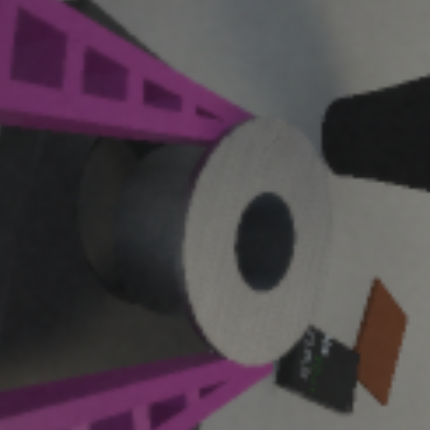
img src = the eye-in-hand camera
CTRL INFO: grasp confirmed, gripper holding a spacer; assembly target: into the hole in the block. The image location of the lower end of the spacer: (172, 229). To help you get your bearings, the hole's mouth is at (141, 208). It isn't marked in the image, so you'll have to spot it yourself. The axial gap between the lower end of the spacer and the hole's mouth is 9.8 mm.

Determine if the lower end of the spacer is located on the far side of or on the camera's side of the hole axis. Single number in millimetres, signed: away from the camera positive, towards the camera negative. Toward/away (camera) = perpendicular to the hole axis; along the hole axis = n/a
-1
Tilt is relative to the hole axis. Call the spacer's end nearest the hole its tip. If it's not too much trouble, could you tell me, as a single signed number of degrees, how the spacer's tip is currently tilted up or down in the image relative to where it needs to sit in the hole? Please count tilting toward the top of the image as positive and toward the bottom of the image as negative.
+5°
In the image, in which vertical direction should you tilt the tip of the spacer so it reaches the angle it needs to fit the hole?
Down
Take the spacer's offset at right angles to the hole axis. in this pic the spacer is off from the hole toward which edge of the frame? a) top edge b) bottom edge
b
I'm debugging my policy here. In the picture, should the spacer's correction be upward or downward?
Upward
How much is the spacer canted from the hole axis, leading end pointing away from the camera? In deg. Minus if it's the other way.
3
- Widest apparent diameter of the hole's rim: 168 px
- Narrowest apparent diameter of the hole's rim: 107 px
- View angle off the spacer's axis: 45°
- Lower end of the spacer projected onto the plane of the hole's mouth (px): (136, 229)
